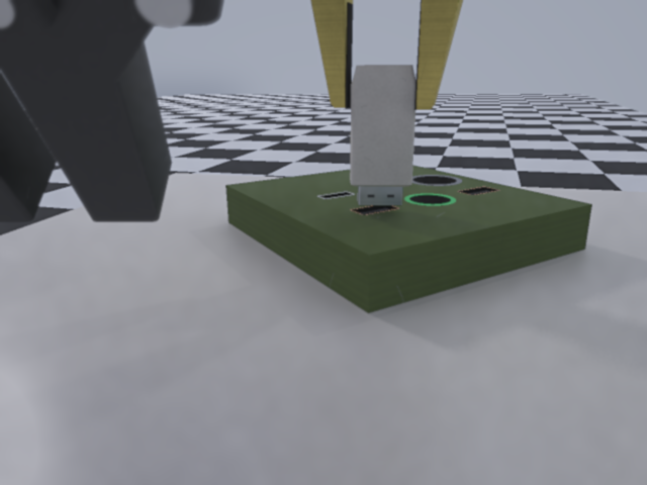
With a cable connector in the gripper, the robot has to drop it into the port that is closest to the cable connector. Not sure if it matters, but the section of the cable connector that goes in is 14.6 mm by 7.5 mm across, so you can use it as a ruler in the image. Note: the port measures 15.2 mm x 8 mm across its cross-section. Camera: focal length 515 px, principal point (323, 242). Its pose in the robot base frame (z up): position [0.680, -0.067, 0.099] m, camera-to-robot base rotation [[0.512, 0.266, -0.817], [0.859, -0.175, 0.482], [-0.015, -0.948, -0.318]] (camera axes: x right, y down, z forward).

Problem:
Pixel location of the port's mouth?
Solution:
(374, 209)
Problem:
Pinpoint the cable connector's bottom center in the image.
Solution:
(379, 203)
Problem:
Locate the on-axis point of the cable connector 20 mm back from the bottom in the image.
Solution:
(381, 142)
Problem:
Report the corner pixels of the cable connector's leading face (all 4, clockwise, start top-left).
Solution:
(357, 200), (400, 200), (402, 205), (358, 205)
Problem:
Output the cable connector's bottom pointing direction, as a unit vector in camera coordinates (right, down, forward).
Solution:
[0.00, 0.95, 0.31]
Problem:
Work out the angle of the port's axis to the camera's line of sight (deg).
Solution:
75.2
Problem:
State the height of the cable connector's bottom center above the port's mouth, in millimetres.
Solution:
3.1
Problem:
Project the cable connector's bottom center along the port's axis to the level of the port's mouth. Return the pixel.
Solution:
(379, 212)
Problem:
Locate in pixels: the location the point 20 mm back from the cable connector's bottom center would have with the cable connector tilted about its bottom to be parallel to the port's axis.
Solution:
(380, 142)
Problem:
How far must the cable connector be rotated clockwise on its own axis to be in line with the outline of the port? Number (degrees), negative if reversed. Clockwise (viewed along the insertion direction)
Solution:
-31.9
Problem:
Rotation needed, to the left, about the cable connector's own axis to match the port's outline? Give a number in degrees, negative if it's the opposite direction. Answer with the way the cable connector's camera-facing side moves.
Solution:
-31.9
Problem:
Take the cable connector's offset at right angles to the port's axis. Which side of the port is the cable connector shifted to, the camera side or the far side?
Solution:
The camera side, 3.8 mm.
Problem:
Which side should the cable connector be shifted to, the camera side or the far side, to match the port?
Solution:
The far side, 3.8 mm.
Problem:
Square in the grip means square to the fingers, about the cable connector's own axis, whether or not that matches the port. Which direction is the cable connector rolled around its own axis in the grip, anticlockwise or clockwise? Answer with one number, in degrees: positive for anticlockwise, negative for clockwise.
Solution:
18.3
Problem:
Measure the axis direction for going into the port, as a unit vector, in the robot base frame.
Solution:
[0.00, 0.00, -1.00]
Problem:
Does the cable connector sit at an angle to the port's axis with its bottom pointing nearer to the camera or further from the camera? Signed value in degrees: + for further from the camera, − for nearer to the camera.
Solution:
-0.6
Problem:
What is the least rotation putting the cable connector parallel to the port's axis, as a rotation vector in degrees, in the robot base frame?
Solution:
[1, 0, 0]
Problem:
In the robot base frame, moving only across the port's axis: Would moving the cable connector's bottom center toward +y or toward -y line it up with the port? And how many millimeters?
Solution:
1.0 mm +y
